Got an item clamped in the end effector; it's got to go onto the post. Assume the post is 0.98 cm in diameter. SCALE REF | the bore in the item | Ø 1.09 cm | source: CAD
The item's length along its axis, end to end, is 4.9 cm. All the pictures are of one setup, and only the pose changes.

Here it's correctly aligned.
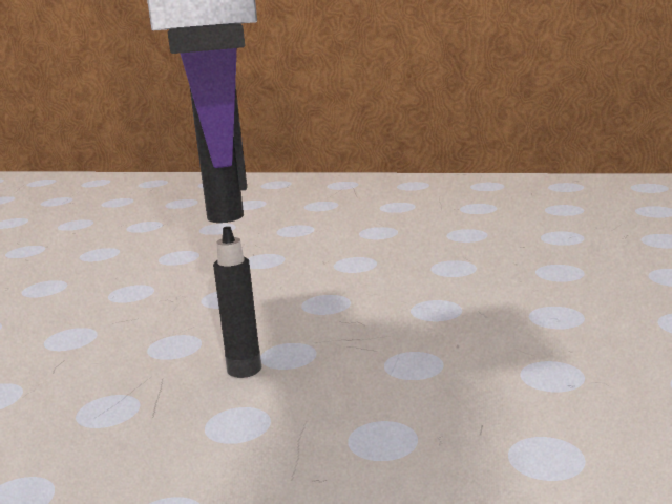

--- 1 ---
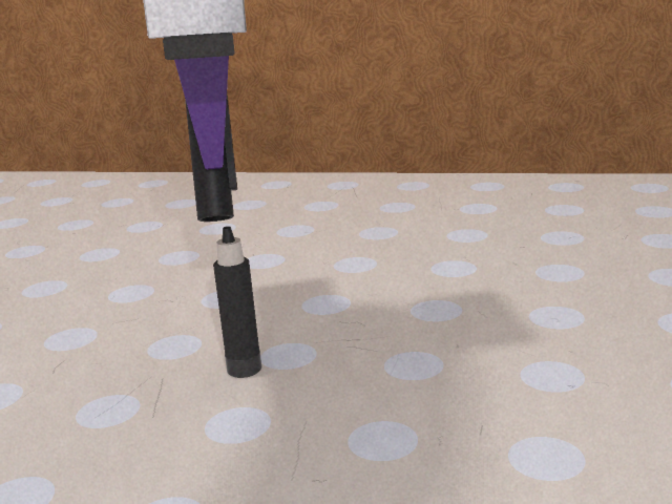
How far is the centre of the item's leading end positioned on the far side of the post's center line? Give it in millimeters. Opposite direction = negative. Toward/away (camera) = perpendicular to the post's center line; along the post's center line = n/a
3.0

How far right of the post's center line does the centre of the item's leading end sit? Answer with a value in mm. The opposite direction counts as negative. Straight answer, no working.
-3.5

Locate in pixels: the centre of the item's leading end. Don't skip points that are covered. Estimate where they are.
[215, 218]

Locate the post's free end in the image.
[226, 227]

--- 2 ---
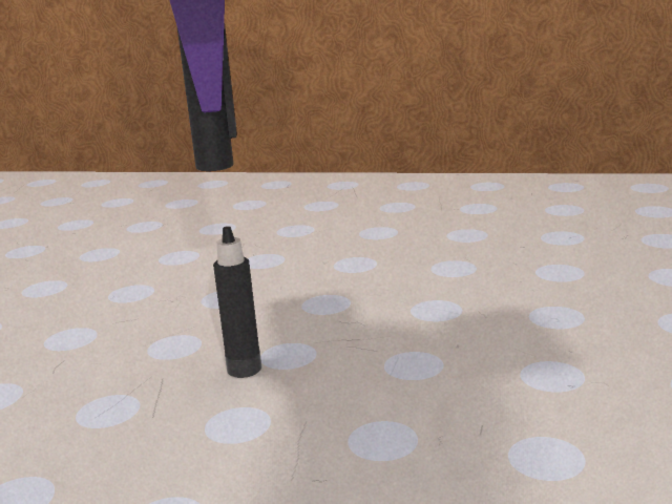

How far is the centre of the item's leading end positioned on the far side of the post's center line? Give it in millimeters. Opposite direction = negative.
-1.5

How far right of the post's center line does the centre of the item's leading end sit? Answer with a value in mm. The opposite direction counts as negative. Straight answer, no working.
-1.5

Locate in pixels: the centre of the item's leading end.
[214, 166]

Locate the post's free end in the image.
[226, 227]

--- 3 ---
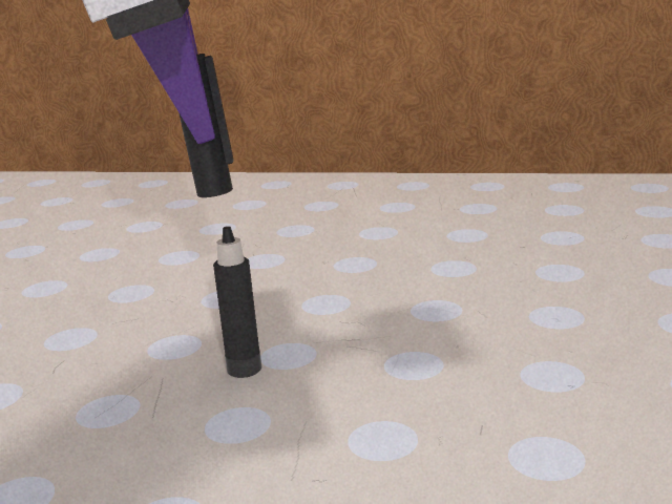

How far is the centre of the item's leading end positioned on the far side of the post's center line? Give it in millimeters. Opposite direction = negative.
8.0

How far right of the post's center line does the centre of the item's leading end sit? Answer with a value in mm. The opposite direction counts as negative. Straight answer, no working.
-2.6

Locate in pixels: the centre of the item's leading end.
[215, 192]

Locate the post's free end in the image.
[226, 227]

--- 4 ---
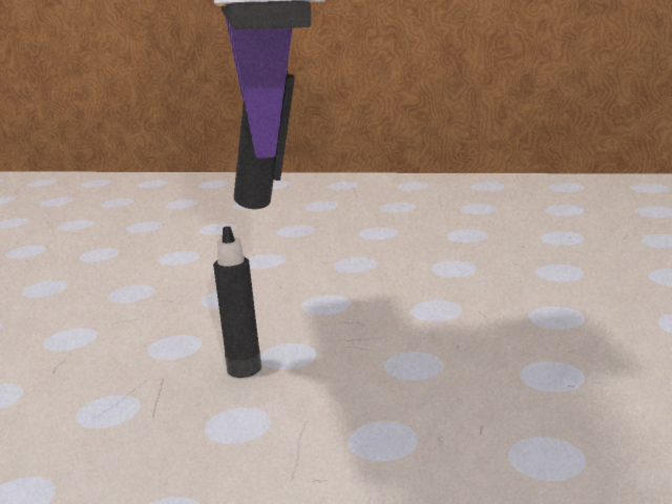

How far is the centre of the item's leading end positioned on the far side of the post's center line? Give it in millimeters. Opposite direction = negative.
-3.6

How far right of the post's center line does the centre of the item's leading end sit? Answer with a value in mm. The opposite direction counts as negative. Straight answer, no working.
10.2

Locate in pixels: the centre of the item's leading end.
[252, 199]

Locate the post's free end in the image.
[226, 227]
